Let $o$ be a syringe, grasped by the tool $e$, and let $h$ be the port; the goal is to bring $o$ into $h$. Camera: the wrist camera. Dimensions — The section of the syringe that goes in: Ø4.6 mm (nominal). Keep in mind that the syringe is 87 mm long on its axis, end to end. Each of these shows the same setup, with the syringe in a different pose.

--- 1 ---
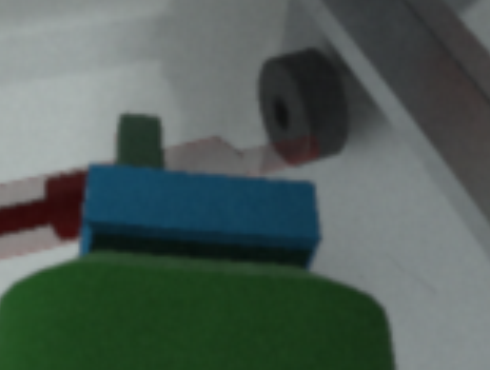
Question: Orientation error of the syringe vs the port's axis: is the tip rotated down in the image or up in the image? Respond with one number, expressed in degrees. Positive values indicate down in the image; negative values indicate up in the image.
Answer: 1
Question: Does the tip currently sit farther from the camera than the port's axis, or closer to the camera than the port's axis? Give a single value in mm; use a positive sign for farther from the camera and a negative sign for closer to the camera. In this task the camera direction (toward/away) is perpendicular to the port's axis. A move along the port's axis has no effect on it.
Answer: -9.6
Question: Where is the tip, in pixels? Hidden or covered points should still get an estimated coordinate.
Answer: (313, 146)

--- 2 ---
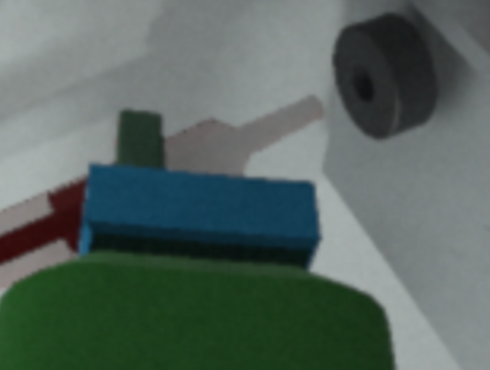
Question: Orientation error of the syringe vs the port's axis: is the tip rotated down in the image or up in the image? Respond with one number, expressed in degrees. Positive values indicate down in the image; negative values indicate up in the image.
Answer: -6
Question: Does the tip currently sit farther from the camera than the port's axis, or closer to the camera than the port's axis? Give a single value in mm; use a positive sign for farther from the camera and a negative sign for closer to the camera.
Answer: -0.8
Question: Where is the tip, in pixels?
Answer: (318, 105)
